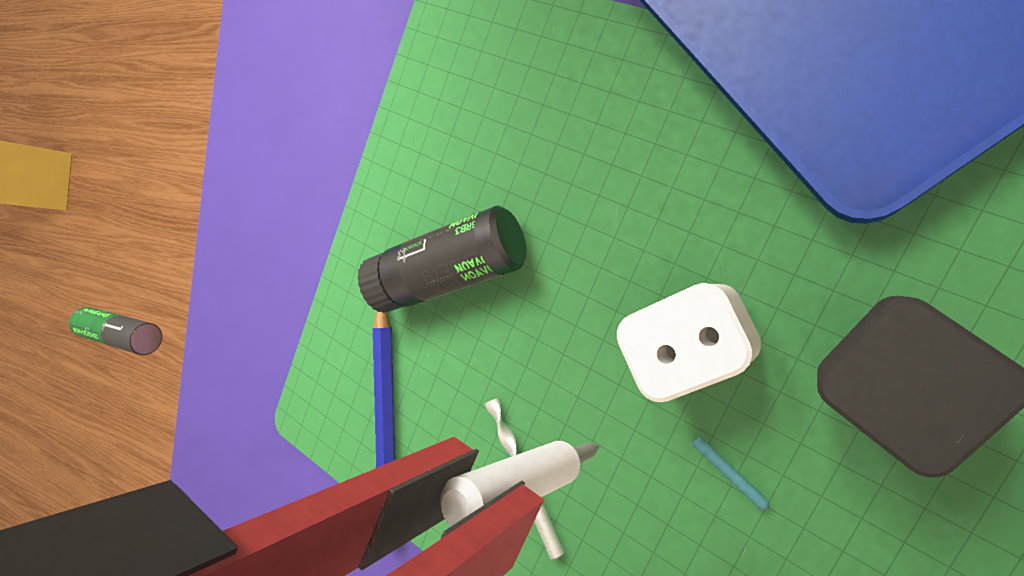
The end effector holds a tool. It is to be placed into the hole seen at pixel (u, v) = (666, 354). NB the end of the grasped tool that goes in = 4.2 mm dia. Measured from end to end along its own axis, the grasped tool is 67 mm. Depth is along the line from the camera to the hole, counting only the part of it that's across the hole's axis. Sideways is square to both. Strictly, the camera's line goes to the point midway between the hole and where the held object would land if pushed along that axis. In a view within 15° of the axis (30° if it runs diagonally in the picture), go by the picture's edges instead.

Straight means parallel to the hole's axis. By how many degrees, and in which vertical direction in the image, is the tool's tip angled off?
5.3° down
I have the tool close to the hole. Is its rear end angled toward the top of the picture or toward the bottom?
Top
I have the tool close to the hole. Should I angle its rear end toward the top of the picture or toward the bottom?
Bottom
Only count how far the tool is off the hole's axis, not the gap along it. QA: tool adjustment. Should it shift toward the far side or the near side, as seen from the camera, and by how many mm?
Near side, 22.9 mm
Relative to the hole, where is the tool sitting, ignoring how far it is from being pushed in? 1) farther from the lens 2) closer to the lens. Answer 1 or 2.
1
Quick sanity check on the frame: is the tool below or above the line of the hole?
Below
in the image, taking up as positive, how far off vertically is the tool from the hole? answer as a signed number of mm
-13.4 mm
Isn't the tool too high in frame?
No
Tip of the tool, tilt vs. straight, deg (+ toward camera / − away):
3.1°
